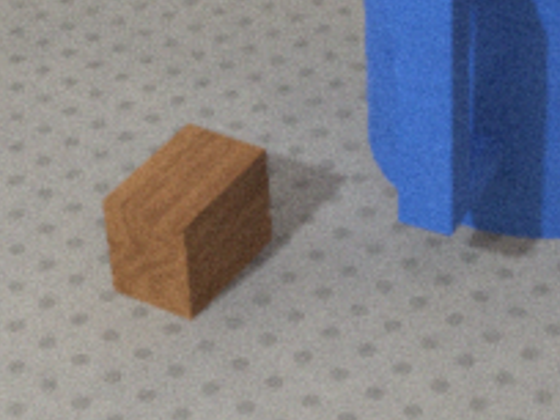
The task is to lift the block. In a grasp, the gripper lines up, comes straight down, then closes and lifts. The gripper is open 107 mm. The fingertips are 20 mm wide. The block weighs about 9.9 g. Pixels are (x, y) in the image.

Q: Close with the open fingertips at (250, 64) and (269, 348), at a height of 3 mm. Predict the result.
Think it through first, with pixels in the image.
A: Way in: clear.
The fingers overlap it by 22 mm from their tips.
They meet a corner or a slope.
That's too steep for friction to hold.
Answer: It slips out as the fingers close.
